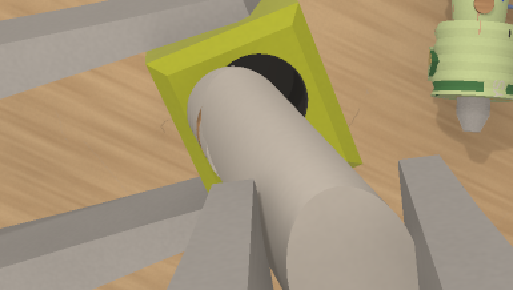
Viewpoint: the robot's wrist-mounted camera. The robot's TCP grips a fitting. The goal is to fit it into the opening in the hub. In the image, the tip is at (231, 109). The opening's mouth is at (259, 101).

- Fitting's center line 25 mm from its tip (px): (266, 157)
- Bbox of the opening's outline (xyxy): [212, 55, 306, 145]
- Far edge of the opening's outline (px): (272, 144)
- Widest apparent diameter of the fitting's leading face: 86 px
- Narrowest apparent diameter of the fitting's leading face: 83 px
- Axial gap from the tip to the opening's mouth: 1.3 mm
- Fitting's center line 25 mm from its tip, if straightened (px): (244, 162)
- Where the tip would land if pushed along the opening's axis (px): (231, 107)

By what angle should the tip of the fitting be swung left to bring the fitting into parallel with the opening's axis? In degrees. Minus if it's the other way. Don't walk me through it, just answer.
-7

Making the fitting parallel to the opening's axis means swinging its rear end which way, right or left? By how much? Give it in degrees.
Left, 7°

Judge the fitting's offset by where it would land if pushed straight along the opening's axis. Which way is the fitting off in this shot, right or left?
It's off to the left.
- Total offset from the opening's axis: 4.5 mm
